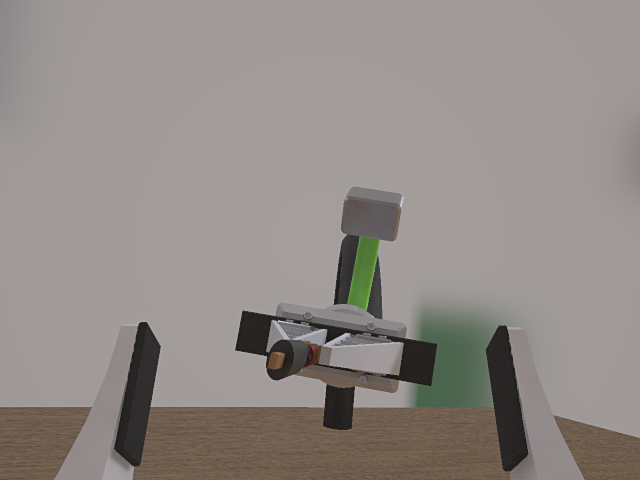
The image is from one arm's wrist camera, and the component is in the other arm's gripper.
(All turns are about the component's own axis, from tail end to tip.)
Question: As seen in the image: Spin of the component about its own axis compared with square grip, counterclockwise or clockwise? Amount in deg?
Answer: Clockwise, 6.5°
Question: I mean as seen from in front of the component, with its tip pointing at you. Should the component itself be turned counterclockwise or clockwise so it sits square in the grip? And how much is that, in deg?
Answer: Counterclockwise, 6.5°
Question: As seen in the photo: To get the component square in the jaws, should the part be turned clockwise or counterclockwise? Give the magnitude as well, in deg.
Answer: Counterclockwise, 6.5°
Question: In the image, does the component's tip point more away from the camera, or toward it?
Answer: Toward
